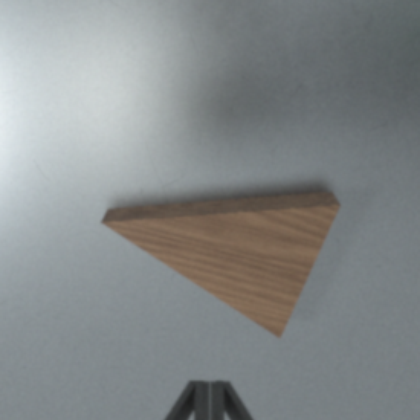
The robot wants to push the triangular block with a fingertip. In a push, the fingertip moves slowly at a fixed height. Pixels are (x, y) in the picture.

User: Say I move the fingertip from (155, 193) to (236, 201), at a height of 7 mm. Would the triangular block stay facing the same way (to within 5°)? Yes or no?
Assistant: Yes
